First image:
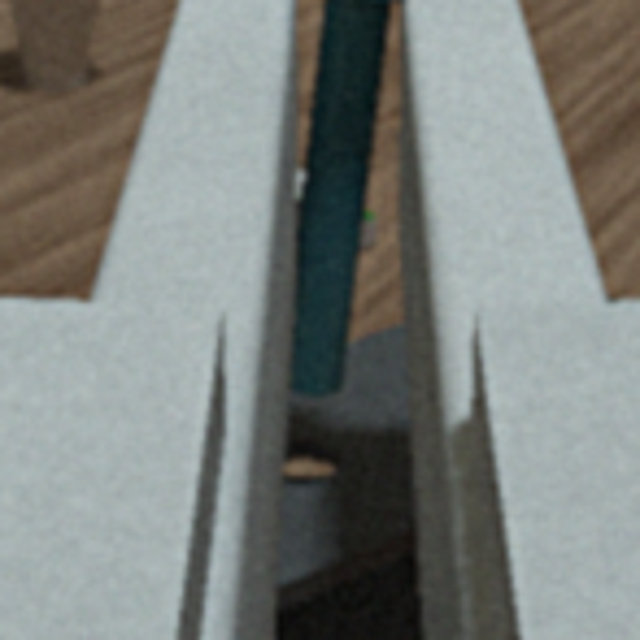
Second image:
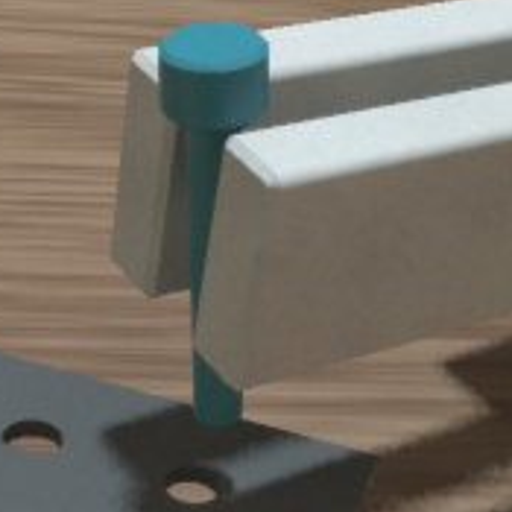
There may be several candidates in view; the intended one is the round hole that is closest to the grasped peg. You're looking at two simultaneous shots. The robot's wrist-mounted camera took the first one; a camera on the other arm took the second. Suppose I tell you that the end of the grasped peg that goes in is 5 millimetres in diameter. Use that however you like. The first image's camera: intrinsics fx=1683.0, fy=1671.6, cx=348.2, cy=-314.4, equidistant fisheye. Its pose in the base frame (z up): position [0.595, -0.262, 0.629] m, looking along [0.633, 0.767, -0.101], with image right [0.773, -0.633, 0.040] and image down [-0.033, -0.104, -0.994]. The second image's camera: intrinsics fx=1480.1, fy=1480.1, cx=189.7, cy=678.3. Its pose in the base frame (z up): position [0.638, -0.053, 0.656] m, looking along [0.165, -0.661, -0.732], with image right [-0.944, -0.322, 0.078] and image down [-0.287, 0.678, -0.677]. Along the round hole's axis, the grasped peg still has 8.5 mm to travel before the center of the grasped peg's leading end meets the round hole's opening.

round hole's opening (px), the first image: [305, 456]
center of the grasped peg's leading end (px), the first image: [310, 382]
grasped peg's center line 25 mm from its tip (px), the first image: [348, 79]
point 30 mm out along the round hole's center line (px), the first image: [318, 118]
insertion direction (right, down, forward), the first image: [-0.04, 0.99, 0.10]
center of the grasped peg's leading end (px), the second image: [218, 412]
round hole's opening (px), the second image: [192, 484]
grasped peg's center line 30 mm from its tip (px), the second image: [214, 131]
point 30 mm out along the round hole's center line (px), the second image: [218, 230]
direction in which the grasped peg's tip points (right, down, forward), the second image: [0.02, 0.70, 0.72]
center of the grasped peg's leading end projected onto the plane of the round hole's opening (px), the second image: [211, 476]
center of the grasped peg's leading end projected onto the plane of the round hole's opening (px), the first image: [306, 473]
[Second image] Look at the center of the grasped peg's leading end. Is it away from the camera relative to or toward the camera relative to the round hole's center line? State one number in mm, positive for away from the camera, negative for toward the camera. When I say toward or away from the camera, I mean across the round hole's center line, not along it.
+2
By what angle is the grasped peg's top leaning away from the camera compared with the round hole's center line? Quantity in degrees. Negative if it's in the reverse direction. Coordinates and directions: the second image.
+1
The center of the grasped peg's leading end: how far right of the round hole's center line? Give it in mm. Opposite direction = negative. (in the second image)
+2
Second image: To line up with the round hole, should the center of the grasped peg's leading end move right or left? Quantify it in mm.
left, 2 mm
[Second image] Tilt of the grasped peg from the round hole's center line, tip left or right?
right
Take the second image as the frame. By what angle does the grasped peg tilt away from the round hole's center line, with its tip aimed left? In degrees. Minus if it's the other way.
-6
